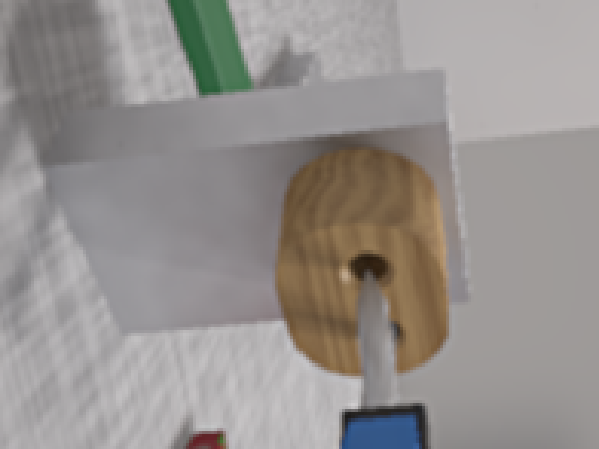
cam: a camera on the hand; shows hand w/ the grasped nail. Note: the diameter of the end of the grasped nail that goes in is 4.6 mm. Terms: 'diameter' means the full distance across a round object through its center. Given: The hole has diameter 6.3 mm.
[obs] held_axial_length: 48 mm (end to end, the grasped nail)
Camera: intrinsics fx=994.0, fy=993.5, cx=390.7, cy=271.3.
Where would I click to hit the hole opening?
(367, 272)

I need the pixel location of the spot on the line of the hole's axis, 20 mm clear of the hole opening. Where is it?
(365, 373)

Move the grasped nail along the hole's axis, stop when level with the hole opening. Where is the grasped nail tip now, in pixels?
(367, 271)

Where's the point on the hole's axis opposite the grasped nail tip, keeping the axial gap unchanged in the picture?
(367, 272)

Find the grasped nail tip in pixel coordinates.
(367, 272)

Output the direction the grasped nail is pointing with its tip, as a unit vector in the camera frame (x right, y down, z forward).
[-0.09, -0.68, 0.73]

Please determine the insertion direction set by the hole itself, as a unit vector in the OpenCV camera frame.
[0.00, -0.68, 0.73]

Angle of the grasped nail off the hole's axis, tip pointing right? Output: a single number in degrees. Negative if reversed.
-5

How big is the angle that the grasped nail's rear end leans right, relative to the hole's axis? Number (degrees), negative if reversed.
5

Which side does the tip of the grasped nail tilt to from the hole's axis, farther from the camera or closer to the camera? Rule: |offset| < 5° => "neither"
neither

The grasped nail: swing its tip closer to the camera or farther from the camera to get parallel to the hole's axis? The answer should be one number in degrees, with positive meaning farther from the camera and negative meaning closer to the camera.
-1

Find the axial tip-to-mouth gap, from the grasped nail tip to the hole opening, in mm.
0.2 mm

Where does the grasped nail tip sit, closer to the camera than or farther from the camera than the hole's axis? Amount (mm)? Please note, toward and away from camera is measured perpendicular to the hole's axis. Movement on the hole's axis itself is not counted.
closer, 0.1 mm
